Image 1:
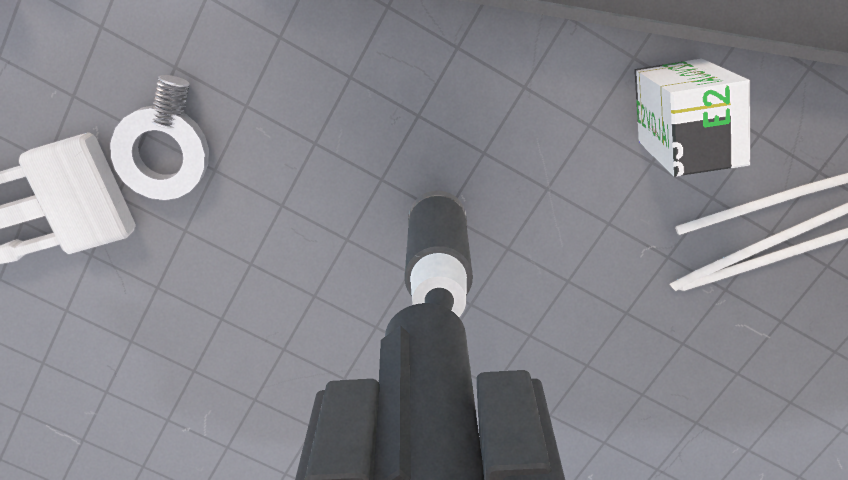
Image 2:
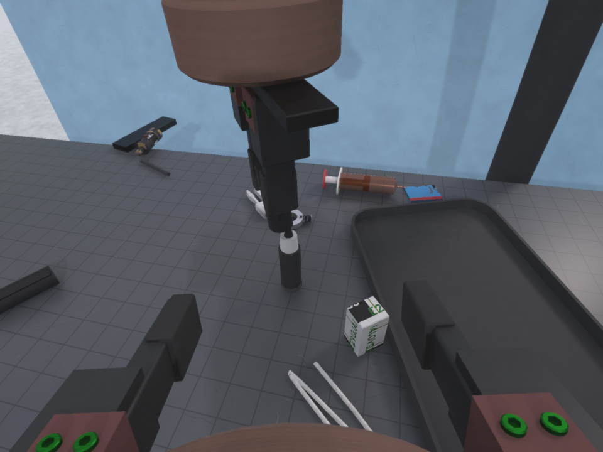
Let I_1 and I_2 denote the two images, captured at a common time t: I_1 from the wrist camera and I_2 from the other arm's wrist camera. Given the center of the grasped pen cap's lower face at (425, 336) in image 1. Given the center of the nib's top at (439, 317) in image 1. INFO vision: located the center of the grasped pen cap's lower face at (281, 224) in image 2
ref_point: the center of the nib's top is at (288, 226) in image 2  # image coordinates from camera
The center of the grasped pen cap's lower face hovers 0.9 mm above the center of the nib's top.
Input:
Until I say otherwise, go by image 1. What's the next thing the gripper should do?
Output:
Swing the grasped pen cap's back end 5° nearer to the camera, pivoting on its leading end. Shift the grasped pen cap 2.9 mm to the right and 3.9 mm nearer to the camera. Then slide it straight on.
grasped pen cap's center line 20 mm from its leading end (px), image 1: (428, 399)
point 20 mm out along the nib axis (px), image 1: (440, 369)
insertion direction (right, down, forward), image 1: [0.01, -0.37, 0.93]
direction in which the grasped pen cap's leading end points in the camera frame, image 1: [-0.02, -0.45, 0.89]
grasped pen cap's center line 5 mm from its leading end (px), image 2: (279, 218)
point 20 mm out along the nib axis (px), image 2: (286, 202)
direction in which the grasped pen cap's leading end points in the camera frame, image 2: [0.11, 0.71, 0.69]
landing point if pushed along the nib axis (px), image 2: (281, 225)
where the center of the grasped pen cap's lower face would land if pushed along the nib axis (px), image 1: (425, 334)
